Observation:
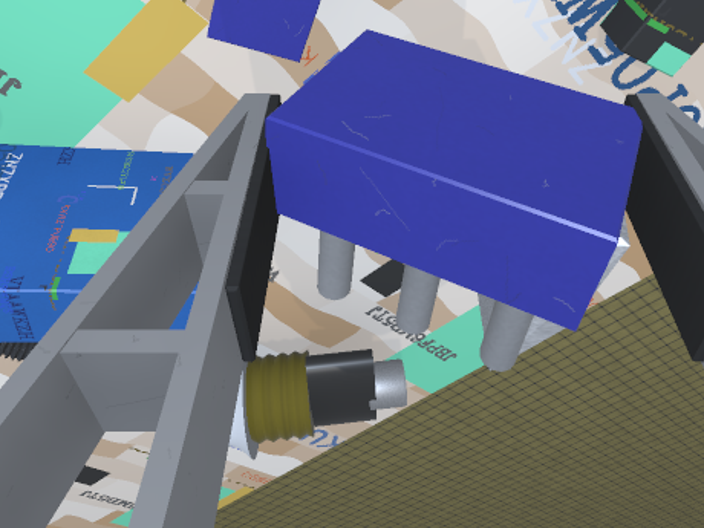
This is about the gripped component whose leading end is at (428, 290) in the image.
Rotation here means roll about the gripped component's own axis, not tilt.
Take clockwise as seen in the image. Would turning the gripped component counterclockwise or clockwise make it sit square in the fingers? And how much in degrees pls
counterclockwise, 24°
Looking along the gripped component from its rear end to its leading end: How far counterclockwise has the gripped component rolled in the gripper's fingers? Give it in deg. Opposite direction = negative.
-24
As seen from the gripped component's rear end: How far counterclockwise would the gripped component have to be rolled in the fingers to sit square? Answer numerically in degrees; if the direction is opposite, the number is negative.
24
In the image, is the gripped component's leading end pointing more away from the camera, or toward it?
away
